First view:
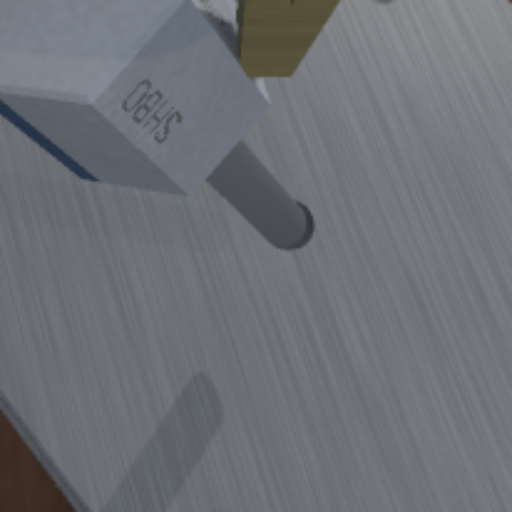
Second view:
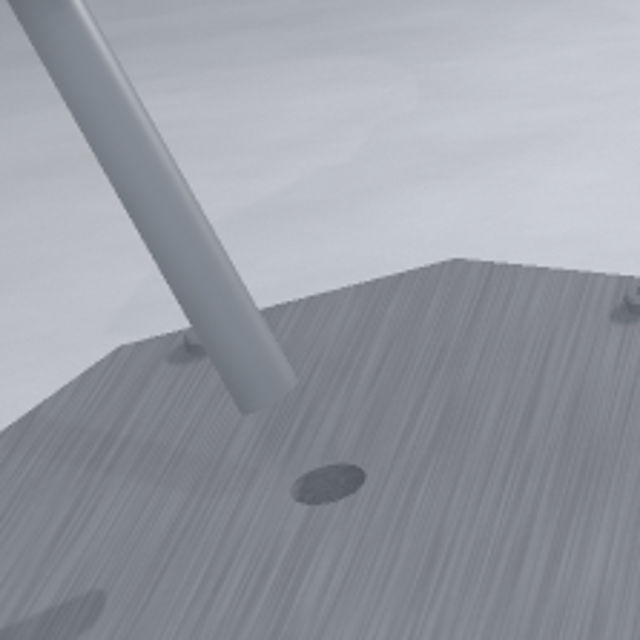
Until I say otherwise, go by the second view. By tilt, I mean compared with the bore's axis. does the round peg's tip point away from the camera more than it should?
no

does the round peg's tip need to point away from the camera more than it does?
yes

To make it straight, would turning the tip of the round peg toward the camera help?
No

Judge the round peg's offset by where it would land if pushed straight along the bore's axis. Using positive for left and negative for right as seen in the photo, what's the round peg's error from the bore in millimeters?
+3.3 mm

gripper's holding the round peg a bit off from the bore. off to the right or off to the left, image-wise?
to the left

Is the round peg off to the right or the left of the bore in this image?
The left

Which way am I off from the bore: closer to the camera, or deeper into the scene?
Closer to the camera.

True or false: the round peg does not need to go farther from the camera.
False

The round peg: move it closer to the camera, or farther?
Farther

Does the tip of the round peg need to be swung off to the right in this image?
No.

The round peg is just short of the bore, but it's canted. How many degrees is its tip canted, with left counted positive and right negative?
-17°
